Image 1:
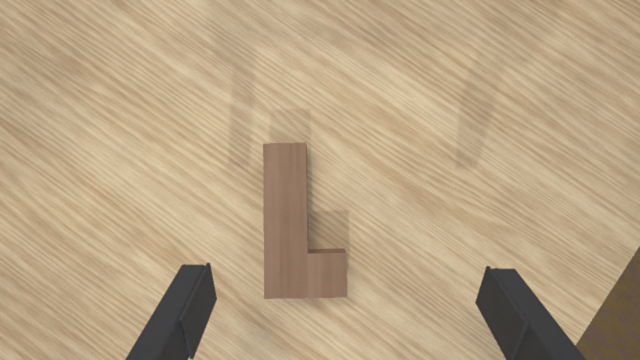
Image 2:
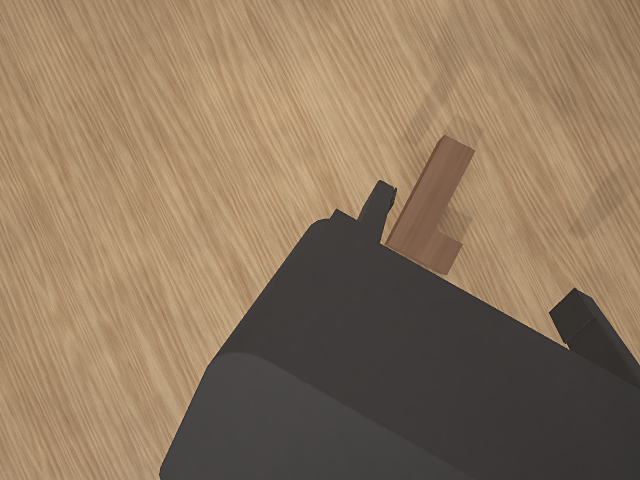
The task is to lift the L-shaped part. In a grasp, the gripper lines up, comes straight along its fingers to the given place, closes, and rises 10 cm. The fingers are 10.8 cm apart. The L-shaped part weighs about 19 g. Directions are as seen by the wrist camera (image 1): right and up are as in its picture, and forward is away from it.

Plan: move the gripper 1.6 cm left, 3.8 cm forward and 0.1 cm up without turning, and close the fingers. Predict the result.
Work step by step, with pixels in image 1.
Open fingertips: [208, 256] and [412, 258]
Their height above the table: 0.8 cm
Way in: clear.
The fingers overlap it by 1.3 cm from their tips.
Width at the pads: 4.2 cm
Once gripped, the pads press on it head-on.
Weight: about 19 g
Center of mass: [294, 229]
The pads can hold that.
Answer: It's held firmly, and lifts cleanly.

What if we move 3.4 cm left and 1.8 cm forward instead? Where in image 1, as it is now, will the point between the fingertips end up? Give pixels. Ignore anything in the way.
[269, 270]

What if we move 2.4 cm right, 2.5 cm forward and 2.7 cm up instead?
[392, 211]
